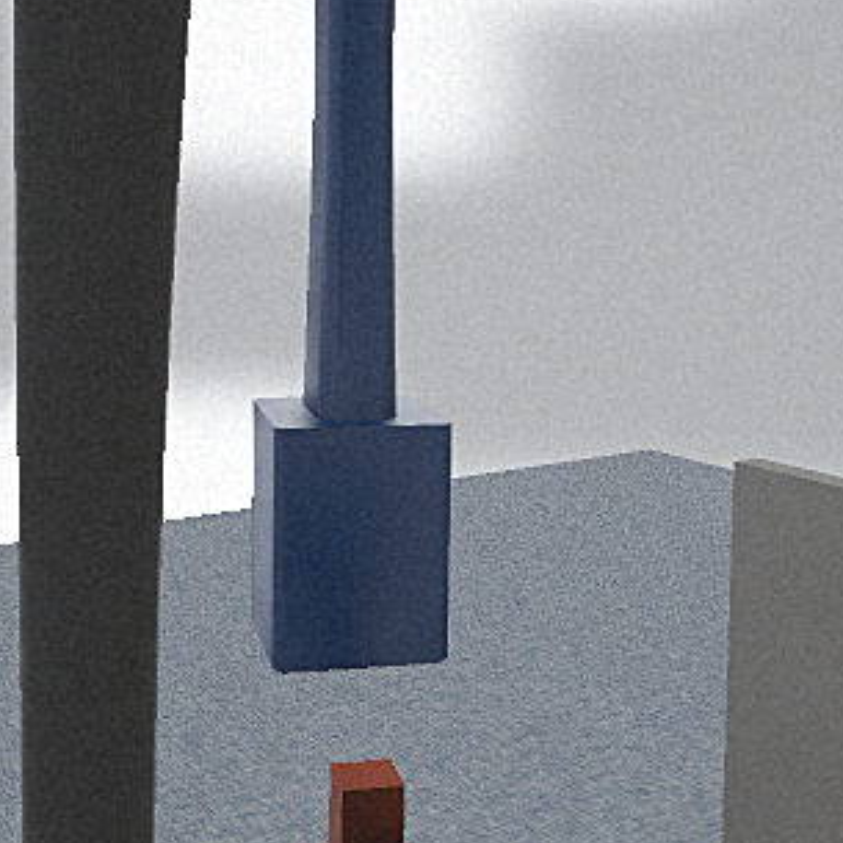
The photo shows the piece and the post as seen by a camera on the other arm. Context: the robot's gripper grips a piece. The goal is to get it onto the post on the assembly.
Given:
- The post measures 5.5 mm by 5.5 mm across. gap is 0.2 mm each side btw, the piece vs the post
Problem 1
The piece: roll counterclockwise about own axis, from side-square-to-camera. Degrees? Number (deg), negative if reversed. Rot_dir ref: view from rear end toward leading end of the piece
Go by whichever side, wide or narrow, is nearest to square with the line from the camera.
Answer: 12

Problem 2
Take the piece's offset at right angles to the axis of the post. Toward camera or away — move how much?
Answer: 3.2 mm toward the camera.

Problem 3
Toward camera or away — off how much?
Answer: 3.2 mm away from the camera.
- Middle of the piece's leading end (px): [345, 639]
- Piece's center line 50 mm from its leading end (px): [353, 72]
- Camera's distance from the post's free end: 12.5 cm
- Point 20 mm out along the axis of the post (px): [371, 550]
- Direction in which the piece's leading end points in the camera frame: [-0.02, 1.00, 0.09]
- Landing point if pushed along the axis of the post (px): [343, 758]
